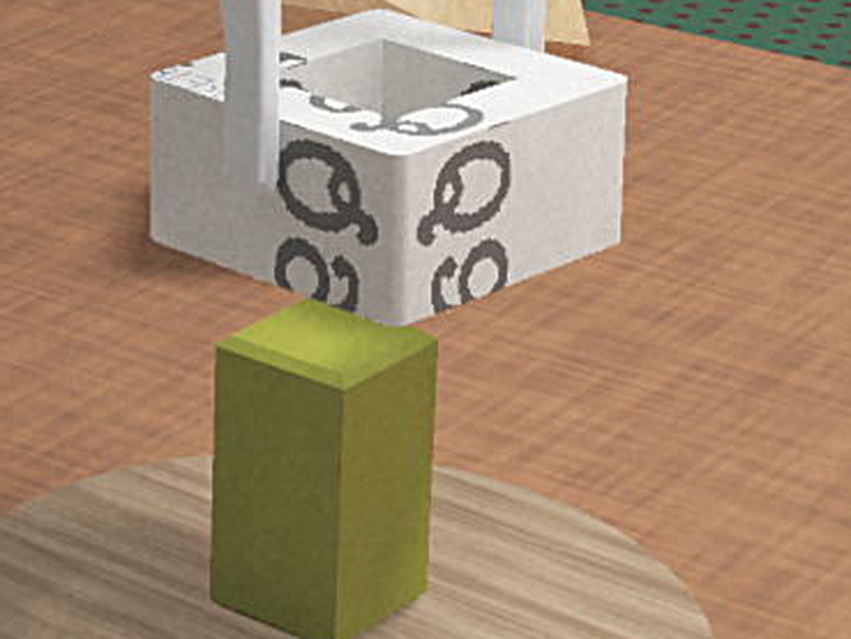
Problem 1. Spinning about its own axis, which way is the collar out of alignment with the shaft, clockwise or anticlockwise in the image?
It's out clockwise.

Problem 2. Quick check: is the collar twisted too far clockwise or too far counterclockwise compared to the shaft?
clockwise

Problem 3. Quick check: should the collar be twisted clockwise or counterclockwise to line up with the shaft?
counterclockwise

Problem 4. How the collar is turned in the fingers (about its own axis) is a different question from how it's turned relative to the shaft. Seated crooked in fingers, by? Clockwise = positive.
-2°

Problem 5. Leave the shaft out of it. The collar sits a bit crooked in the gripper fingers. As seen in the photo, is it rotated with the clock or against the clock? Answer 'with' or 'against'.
against

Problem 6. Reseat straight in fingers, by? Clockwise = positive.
+2°

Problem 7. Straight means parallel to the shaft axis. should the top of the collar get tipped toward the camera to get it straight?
yes

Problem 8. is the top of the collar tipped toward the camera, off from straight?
no

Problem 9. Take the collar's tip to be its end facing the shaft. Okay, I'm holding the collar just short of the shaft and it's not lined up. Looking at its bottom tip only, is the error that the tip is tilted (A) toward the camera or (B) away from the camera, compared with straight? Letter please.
A

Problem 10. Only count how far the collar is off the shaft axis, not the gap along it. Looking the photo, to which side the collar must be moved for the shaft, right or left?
Left

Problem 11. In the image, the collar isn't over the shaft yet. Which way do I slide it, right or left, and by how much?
Left, 6.5 mm
